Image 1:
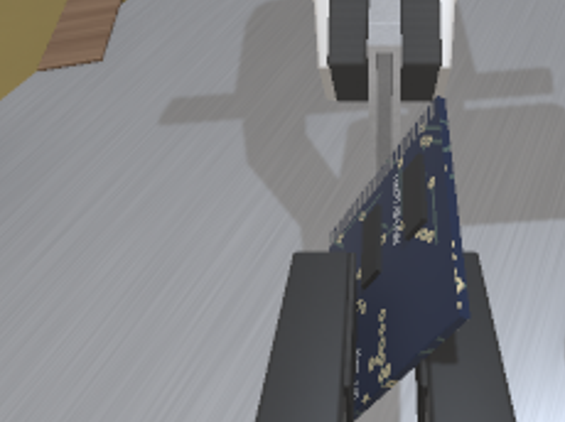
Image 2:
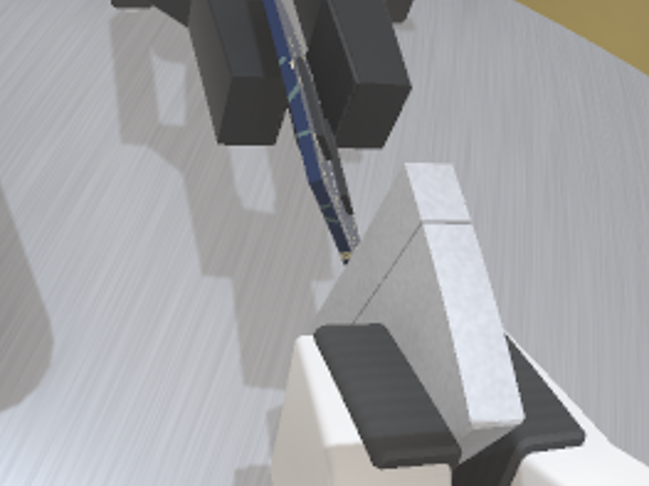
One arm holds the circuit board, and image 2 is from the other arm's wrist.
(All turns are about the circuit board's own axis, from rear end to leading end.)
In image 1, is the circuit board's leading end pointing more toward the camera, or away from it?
away
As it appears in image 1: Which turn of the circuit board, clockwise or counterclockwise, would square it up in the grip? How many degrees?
counterclockwise, 29°
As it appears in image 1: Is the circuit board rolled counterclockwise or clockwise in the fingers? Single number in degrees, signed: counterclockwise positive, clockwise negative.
-29
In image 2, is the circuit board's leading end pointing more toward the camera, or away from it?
toward
